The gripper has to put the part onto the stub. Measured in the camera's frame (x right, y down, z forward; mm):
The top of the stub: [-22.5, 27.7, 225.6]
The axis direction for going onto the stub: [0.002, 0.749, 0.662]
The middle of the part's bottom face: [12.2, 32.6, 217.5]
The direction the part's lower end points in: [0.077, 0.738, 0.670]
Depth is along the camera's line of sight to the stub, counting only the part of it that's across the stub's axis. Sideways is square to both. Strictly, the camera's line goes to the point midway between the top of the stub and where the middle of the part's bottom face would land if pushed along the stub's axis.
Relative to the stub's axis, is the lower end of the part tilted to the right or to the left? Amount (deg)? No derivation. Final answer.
4° right
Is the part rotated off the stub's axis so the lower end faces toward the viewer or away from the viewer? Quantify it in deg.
1° away
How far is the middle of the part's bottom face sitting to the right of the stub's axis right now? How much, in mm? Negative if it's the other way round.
34.3
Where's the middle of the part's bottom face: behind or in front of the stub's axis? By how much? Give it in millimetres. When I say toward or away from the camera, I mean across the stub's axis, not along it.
10.6 mm in front
